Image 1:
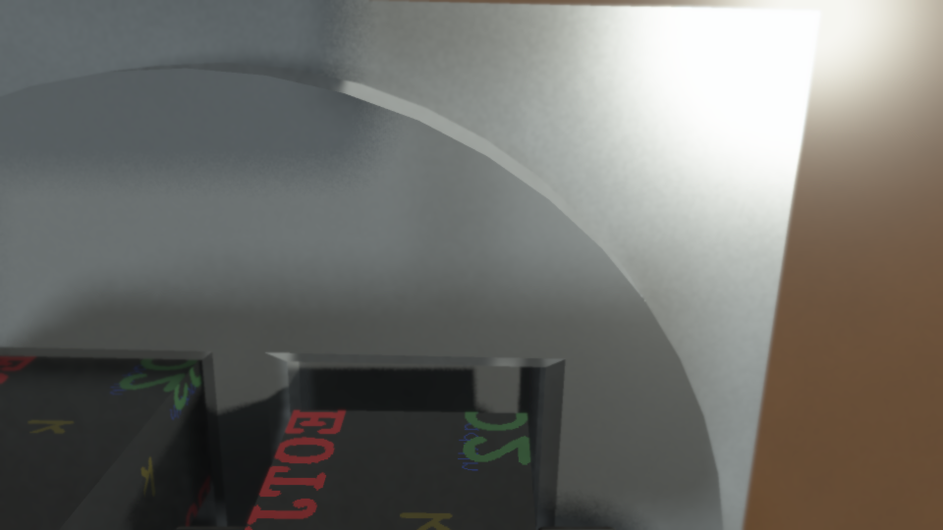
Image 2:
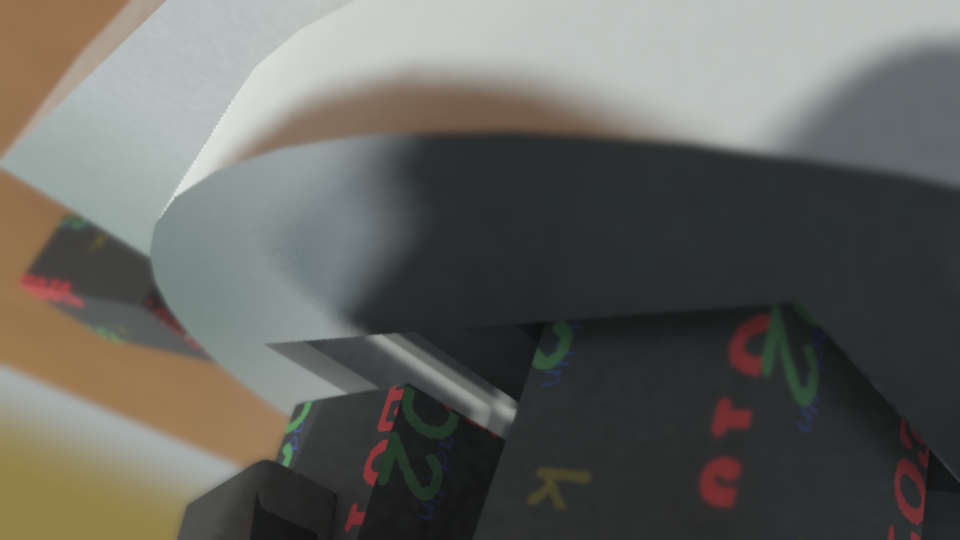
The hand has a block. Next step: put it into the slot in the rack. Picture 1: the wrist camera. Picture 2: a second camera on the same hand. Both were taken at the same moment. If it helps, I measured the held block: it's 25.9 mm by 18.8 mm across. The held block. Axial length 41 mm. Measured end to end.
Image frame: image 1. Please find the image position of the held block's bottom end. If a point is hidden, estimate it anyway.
(413, 476)
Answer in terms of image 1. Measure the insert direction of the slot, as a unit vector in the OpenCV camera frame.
[0.00, -0.30, 0.95]
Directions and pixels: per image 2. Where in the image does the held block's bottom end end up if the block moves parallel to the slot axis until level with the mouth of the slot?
(452, 415)
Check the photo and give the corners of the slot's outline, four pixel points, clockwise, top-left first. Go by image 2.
(286, 352), (416, 344), (617, 479), (473, 462)
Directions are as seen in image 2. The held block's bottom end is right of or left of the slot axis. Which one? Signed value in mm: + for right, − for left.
0.1
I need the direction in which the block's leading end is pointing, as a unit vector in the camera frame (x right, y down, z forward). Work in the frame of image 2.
[0.24, -0.84, 0.49]
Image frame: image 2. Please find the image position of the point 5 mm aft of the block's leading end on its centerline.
(429, 487)
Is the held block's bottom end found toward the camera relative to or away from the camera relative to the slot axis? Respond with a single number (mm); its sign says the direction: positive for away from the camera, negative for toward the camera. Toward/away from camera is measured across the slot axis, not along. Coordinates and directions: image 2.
-0.2
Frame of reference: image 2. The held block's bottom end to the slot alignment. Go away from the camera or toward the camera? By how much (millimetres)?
Away, 0.2 mm
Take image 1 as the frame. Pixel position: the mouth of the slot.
(415, 460)
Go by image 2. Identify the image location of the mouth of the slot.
(450, 415)
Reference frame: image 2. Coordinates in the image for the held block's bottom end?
(442, 441)
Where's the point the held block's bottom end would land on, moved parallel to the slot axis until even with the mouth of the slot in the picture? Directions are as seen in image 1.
(415, 461)
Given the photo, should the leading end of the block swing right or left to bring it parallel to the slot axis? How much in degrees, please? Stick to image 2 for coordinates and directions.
Right, 5°
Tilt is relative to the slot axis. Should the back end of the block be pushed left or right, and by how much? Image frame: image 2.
Left, 5°
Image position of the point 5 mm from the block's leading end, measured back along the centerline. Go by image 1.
(409, 505)
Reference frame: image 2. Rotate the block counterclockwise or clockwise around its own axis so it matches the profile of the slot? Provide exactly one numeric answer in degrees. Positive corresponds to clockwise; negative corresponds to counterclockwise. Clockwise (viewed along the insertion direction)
1
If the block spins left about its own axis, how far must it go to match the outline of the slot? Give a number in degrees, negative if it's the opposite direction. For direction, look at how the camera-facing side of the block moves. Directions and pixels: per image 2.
-1
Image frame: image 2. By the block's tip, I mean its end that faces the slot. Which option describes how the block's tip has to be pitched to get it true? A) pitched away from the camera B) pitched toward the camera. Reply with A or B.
B
